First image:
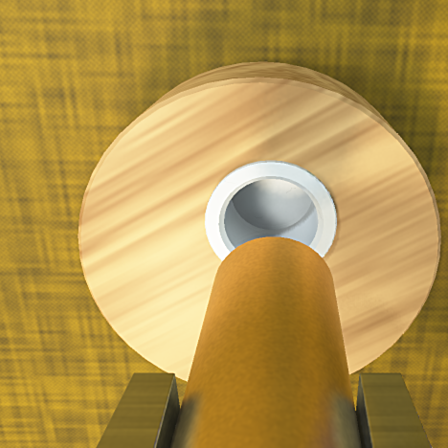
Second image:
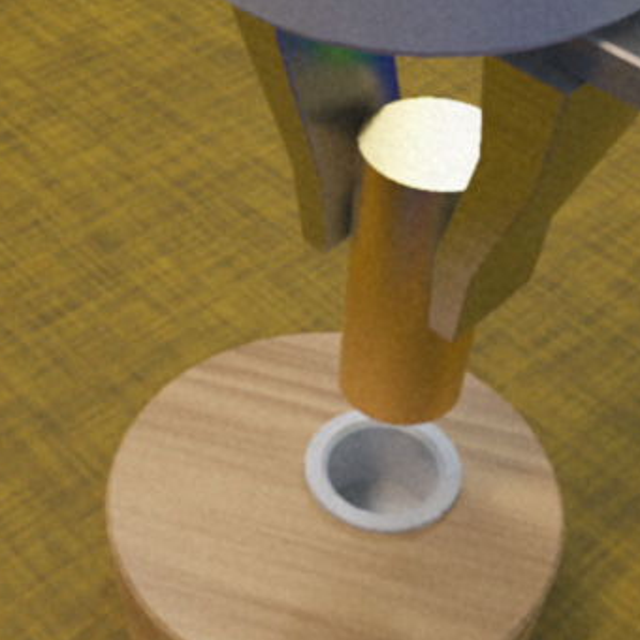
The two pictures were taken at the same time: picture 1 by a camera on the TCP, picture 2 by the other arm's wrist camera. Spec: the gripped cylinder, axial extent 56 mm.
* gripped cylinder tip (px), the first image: [273, 290]
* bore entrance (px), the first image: [271, 224]
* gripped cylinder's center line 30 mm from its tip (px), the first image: [268, 405]
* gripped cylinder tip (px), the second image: [400, 379]
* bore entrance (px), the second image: [383, 465]
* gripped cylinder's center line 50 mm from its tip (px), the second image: [431, 172]
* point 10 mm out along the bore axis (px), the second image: [388, 437]
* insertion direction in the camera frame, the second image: [-0.04, 0.57, 0.82]
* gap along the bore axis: 30 mm
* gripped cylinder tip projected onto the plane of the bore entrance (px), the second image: [385, 468]
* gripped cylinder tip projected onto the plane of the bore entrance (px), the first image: [274, 226]

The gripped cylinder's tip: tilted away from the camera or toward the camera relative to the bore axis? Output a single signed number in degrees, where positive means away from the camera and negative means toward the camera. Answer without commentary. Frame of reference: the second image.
-1

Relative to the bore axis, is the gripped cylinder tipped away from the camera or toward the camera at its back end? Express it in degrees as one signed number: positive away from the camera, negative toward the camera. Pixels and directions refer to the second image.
1

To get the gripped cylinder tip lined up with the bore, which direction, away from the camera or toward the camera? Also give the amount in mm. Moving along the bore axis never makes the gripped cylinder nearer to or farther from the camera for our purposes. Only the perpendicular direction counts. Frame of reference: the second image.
away, 1 mm

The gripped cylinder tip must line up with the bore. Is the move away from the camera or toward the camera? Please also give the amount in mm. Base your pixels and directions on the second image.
away, 1 mm
